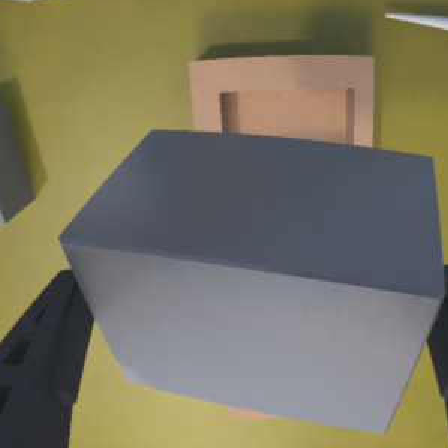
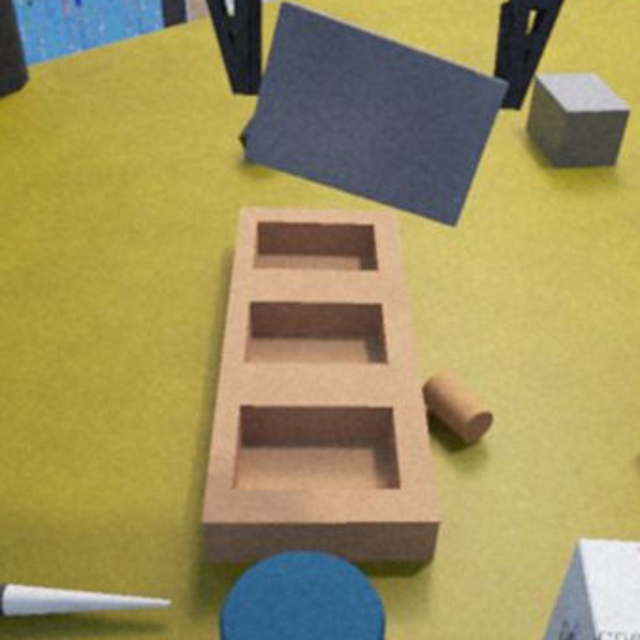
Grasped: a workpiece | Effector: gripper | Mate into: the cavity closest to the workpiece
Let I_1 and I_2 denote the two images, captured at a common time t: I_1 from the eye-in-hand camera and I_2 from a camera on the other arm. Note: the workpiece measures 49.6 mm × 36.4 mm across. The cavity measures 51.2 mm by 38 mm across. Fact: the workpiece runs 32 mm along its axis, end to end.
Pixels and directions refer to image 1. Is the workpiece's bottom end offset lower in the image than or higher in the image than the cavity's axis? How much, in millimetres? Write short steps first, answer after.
Leading end at (285,219), cavity at (288,137)
Gap along the axis ≈ 91.1 mm
Pushed straight in, it lands at (270,134)
Its miss has a component of 3.2 px up in the image
Scale that way ≈ 2.49 px/mm
Offset = 3.2 / 2.49 = 1.3 mm
Final answer: higher, 1.3 mm
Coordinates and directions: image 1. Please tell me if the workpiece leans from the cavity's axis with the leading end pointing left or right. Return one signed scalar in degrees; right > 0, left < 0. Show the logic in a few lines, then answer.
Leading end at (285,219)
30 mm back along its center line: (243,343)
If it were straight, that would be at (299,302)
The difference has a component of 55.9 px left
At about 7.1 px/mm, that's 55.9 / 7.1 = 7.9 mm
Its rear end leans asin(7.9 / 30) = 15° that way, so its leading end points right
Final answer: 15
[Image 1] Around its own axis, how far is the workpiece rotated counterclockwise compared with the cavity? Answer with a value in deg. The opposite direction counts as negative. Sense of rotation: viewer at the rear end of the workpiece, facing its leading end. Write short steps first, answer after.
Across its leading end, its midline runs from (170,206) to (410,238)
Matched to the cavity, that would run from (171,210) to (411,233)
So it's rolled about 3° clockwise
Final answer: -3
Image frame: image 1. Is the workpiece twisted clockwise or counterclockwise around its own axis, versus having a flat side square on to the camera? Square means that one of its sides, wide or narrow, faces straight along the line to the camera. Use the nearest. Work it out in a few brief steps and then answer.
Across its leading end, its midline runs from (170,206) to (410,238)
Square to the camera, that would run from (169,181) to (400,261)
So it's rolled about 15° counterclockwise
Final answer: counterclockwise
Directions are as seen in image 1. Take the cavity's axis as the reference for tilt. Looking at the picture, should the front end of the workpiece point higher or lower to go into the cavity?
lower
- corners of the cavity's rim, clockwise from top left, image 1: (219,92), (354,88), (352,181), (226,186)
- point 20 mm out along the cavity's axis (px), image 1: (292,147)
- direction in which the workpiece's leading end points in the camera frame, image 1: [0.22, -0.73, 0.65]
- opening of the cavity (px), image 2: (317,445)
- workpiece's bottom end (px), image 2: (349,179)
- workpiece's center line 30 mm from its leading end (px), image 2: (388,48)
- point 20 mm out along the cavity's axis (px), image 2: (317,397)
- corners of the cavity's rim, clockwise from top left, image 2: (239,405), (392,406), (401,489), (231,489)
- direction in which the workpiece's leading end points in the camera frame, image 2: [-0.31, 0.84, 0.44]
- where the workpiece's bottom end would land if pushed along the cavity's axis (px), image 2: (338,448)
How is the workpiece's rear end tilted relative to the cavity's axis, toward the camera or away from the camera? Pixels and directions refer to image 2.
away
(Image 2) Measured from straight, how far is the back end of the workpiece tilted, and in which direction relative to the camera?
17°, away from the camera
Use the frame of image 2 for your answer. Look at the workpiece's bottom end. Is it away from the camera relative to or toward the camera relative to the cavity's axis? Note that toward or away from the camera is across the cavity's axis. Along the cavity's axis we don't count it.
toward
